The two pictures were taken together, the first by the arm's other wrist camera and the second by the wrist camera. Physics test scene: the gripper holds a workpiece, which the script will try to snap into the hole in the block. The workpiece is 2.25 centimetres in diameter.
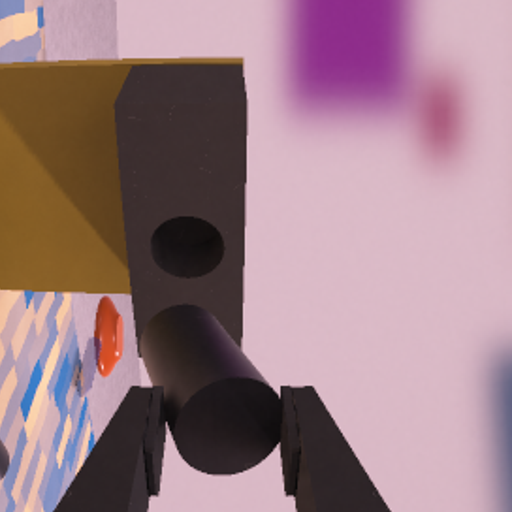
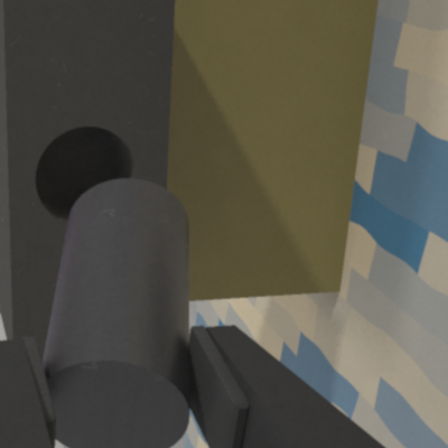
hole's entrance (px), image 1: (187, 248)
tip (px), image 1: (182, 344)
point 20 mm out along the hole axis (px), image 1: (184, 285)
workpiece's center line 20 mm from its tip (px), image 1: (200, 375)
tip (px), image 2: (127, 228)
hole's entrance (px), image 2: (85, 177)
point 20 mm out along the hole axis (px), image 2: (102, 197)
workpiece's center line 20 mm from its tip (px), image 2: (121, 298)
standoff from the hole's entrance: 45.3 mm
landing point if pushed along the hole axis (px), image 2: (82, 176)
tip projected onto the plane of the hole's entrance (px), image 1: (189, 248)

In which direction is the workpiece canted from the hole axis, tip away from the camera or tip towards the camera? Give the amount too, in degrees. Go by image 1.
22° away

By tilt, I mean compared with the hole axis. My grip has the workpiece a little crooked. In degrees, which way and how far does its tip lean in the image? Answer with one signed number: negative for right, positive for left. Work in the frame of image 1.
13°

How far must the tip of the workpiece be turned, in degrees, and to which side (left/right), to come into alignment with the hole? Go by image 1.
13 degrees, right

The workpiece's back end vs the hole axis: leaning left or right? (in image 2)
left
